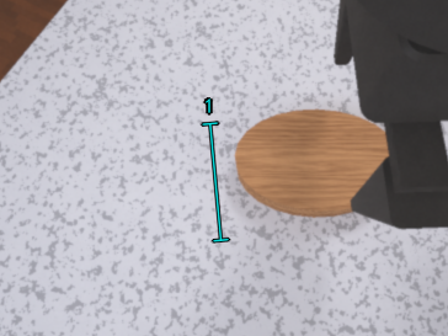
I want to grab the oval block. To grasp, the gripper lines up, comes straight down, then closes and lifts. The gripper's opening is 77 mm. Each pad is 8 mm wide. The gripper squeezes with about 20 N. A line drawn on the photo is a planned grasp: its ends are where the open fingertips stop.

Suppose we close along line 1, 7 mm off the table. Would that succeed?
No
